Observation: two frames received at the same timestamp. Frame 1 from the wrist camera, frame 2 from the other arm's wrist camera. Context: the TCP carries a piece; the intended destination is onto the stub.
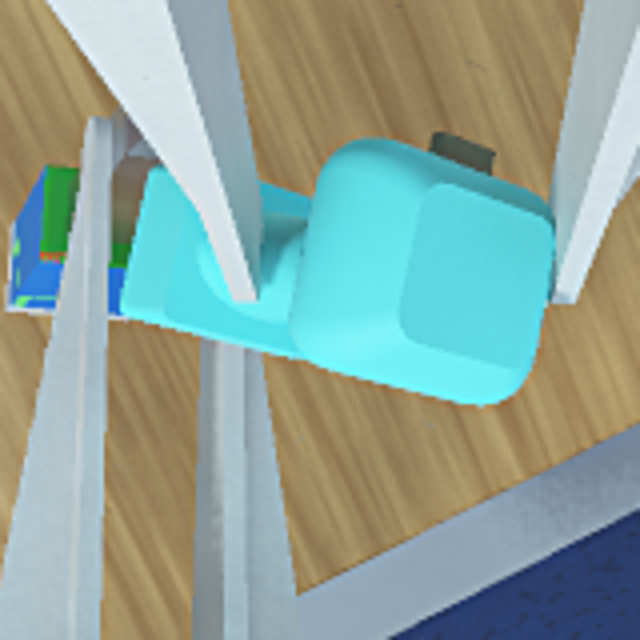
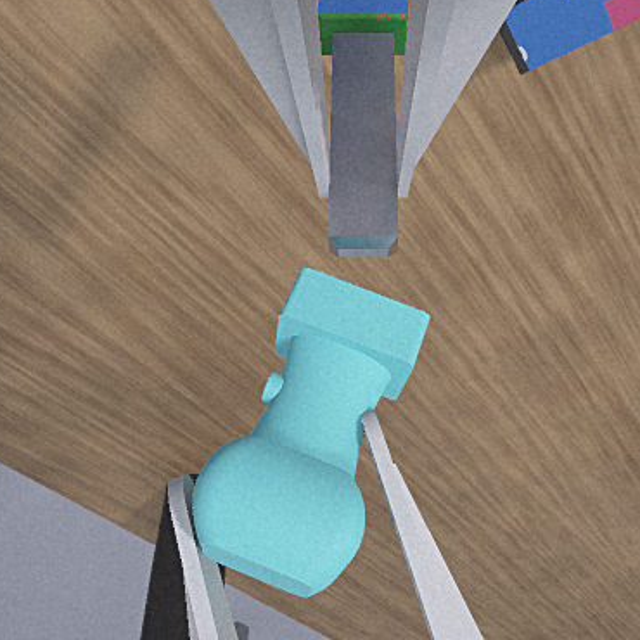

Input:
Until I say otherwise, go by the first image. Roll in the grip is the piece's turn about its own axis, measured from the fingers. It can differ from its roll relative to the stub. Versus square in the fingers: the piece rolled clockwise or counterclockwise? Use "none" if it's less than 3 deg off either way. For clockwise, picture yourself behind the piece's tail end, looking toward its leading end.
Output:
Clockwise
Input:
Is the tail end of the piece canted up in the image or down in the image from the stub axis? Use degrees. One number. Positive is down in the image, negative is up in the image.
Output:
10
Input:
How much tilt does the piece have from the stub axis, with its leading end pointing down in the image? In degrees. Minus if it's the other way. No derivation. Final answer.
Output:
-10
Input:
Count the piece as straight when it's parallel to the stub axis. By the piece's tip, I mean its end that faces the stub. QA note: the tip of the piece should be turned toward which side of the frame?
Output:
Right
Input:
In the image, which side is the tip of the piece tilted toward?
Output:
Left
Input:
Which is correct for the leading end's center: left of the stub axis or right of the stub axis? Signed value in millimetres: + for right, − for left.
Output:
-0.1
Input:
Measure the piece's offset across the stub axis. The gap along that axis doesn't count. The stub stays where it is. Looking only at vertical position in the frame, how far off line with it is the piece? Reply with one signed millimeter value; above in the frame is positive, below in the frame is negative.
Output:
-19.0 mm
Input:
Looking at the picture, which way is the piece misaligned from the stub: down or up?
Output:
Down
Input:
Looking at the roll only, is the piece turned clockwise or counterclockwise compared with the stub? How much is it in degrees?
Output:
Clockwise, 7 deg
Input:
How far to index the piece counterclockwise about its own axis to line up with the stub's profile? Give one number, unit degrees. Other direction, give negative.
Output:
7
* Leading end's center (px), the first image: (222, 263)
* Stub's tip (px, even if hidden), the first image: (189, 123)
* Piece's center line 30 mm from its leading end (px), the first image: (405, 273)
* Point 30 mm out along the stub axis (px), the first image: (254, 43)
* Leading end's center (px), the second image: (359, 310)
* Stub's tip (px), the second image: (363, 253)
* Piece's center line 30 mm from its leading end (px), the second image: (285, 495)
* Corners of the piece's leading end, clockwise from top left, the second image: (302, 263), (431, 313), (411, 353), (295, 308)
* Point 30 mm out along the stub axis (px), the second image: (363, 411)
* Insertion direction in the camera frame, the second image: [0.00, -0.90, 0.44]
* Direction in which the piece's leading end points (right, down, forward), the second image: [0.33, -0.76, 0.56]
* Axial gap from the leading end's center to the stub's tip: 18.2 mm
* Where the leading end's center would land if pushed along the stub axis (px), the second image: (359, 207)
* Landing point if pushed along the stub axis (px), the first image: (185, 292)
